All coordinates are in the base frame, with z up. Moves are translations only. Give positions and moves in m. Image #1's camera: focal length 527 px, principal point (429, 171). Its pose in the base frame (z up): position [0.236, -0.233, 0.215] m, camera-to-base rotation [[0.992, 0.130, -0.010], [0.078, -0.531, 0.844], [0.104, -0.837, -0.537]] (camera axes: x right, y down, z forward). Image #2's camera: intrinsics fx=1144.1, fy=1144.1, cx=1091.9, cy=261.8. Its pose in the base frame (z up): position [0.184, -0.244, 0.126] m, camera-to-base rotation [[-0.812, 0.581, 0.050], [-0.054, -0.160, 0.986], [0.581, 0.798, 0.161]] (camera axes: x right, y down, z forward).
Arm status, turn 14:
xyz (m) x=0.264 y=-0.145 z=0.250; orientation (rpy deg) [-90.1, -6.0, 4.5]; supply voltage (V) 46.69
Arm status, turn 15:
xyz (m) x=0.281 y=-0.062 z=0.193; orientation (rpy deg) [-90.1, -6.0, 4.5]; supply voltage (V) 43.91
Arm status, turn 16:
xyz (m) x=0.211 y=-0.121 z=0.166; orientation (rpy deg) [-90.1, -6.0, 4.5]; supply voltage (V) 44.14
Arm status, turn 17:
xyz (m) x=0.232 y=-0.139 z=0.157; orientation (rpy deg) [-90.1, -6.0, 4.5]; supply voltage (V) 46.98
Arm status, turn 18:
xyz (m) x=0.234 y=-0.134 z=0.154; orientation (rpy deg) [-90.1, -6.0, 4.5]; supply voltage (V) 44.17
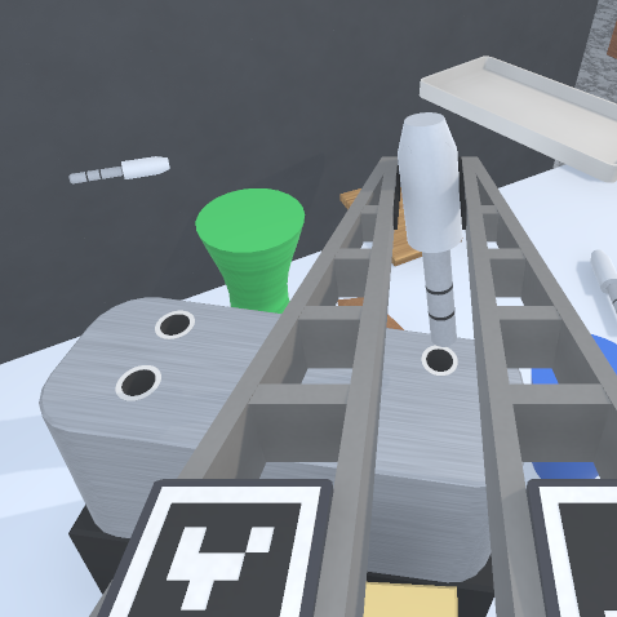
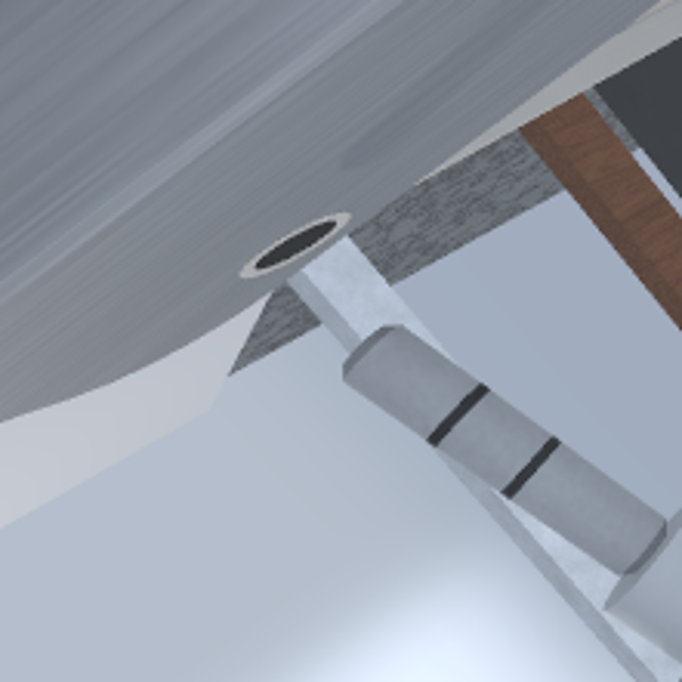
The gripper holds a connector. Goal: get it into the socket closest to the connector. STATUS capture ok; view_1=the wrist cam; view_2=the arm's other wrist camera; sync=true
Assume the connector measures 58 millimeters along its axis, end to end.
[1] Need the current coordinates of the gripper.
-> x=0.234 y=-0.134 z=0.154
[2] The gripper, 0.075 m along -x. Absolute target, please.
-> x=0.159 y=-0.134 z=0.154
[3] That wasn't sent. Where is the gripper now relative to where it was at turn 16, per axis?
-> x=0.023 y=-0.013 z=-0.012
